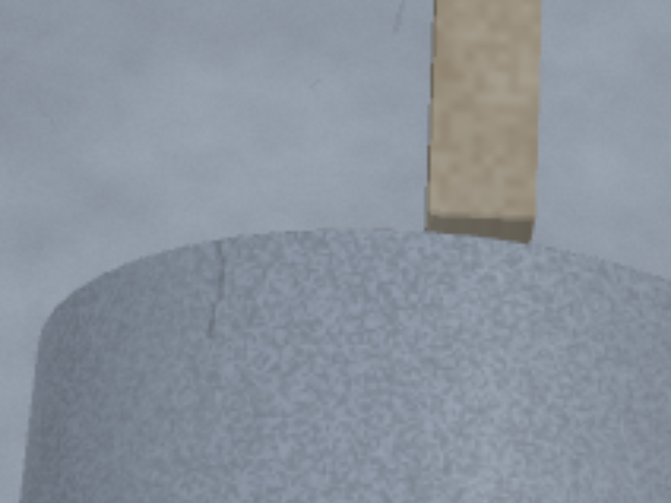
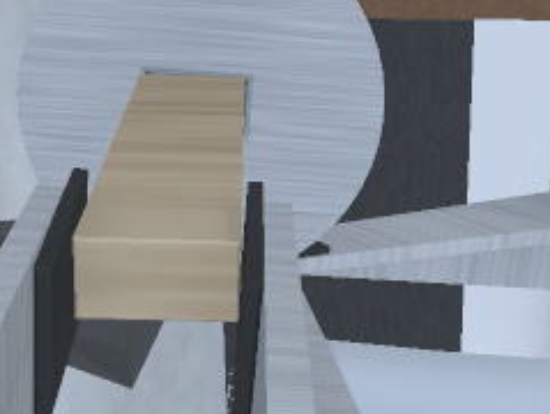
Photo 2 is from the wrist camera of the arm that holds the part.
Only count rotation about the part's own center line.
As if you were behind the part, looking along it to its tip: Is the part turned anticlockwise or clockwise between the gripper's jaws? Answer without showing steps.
anticlockwise
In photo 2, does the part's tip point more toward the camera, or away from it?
away
